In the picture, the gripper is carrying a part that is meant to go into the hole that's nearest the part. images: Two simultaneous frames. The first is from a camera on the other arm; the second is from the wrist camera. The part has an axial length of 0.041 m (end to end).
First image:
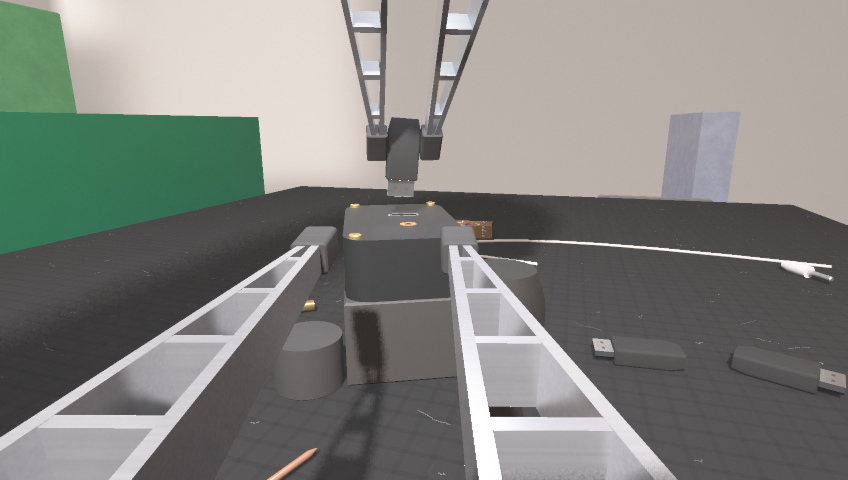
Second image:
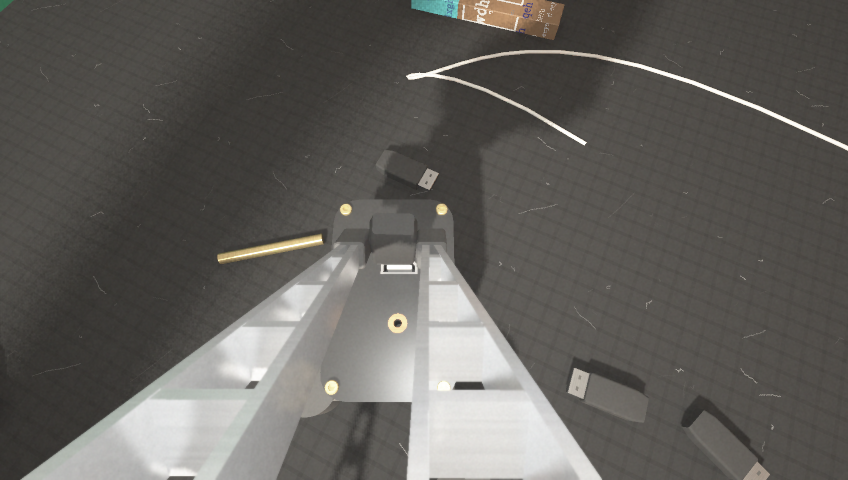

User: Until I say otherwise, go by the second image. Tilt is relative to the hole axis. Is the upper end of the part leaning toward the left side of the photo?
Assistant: No

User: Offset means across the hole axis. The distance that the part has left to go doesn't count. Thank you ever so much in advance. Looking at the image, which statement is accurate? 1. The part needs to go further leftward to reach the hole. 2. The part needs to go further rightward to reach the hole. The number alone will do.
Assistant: 2

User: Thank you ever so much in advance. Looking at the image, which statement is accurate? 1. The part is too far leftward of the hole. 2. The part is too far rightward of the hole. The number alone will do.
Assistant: 1
